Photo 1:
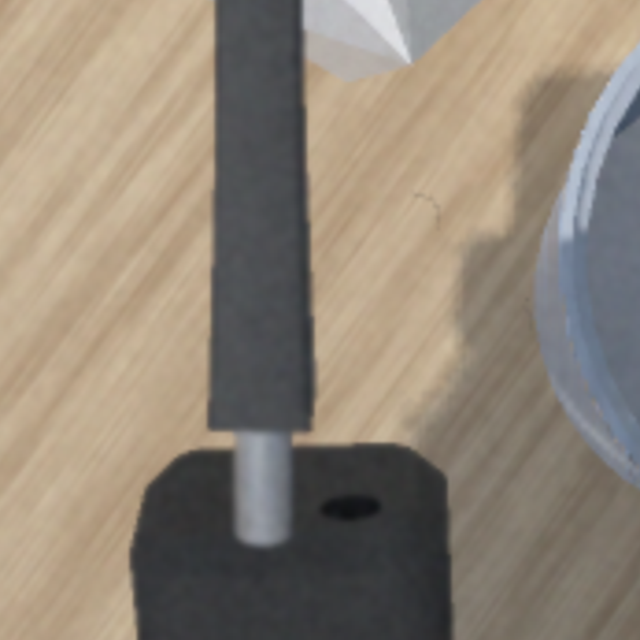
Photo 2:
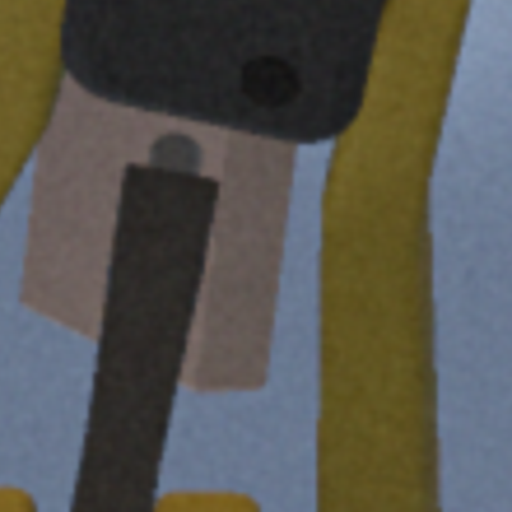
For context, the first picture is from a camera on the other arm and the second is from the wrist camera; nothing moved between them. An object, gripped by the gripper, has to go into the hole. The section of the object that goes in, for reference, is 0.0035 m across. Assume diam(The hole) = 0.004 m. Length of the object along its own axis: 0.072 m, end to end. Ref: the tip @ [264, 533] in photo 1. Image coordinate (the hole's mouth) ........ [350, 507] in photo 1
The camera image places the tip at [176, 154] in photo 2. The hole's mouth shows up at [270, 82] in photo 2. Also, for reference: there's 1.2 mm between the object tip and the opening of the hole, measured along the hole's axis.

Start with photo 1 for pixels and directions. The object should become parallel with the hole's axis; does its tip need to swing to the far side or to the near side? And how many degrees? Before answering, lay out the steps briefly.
If it were straight, the object would be seen about 66° from end-on
It's seen about 66° from end-on
Its tail end leans 66 - 66 = 0°
=> 0°

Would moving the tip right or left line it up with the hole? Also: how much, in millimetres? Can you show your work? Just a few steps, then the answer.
Tip at [264, 533], hole at [350, 507]
Gap along the axis ≈ 1.2 mm
Pushed straight in, it lands at [265, 551]
Its miss has a component of 88.3 px left
Scale that way ≈ 15.93 px/mm
Offset = 88.3 / 15.93 = 5.5 mm
=> 5.5 mm right

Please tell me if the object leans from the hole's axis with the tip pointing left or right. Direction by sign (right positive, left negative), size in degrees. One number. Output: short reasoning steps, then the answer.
Tip at [264, 533]
30 mm back along its center line: [260, 49]
If it were straight, that would be at [227, 50]
The difference has a component of 32.7 px right
At about 17.82 px/mm, that's 32.7 / 17.82 = 1.8 mm
Its tail end leans asin(1.8 / 30) = 3° that way, so its tip points left
=> -3

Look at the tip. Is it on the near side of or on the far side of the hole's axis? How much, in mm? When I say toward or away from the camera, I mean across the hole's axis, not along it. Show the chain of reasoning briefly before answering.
Photo 1: tip at [264, 533], hole at [350, 507]
Photo 2: tip at [176, 154], hole at [270, 82]
Let g be the gap along the axis, d the offset away from photo 1's camera, and s the offset to the right in photo 1
s ≈ -5.5 mm
In photo 1 it looks -1.3 mm out along the axis: 0.91 g + 0.41 d + 0.01 s = -1.3
In photo 2 it looks 6.2 mm out along the axis: 0.52 g - 0.84 d - 0.1 s = 6.2
Solving: g = 1.3 mm, d = -5.9 mm
=> 5.9 mm to the near side
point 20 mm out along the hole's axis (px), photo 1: [333, 207]
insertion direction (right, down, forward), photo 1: [0.00, 0.90, 0.44]
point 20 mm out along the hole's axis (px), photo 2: [226, 250]
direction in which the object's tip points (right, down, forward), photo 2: [-0.01, -0.59, 0.81]
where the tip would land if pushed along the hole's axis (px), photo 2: [179, 144]
